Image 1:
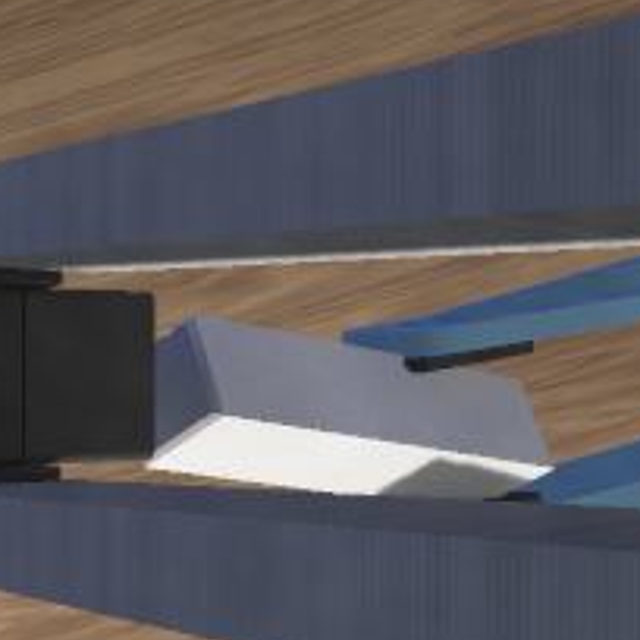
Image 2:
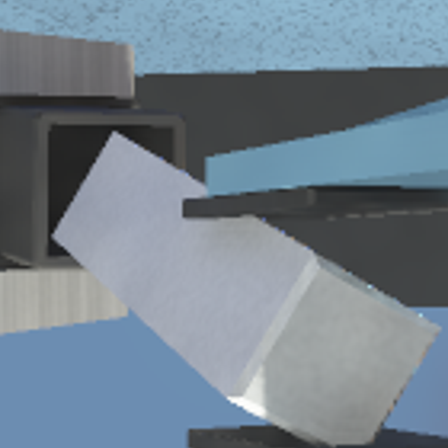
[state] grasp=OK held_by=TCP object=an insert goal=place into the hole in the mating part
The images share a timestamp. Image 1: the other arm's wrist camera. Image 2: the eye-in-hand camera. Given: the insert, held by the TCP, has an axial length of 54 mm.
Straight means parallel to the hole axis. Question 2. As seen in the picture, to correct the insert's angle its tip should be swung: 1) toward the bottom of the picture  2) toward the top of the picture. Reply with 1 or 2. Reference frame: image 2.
1

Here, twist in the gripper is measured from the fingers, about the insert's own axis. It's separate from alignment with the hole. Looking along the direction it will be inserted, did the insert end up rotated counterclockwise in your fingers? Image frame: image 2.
No

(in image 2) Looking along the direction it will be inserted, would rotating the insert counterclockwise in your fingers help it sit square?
Yes

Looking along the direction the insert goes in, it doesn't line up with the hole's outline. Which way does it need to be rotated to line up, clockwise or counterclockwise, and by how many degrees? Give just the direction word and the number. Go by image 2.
counterclockwise 28

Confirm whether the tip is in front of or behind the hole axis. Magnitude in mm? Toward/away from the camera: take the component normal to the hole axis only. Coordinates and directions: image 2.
0 mm

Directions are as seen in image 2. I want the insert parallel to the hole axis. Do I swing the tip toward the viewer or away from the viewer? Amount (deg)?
1 degree toward

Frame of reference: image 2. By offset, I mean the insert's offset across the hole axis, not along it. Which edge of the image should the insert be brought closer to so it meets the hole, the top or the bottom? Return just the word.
top
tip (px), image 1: (164, 390)
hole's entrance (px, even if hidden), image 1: (98, 376)
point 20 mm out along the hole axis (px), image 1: (235, 376)
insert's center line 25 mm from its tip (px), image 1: (332, 418)
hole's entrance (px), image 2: (111, 190)
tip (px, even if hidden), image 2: (131, 211)
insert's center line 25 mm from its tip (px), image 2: (211, 270)
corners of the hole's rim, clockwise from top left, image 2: (48, 123), (174, 125), (171, 255), (47, 256)
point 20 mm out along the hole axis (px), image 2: (179, 204)
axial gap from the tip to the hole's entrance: 9 mm
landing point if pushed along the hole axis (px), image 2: (104, 204)
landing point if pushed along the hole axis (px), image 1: (103, 390)
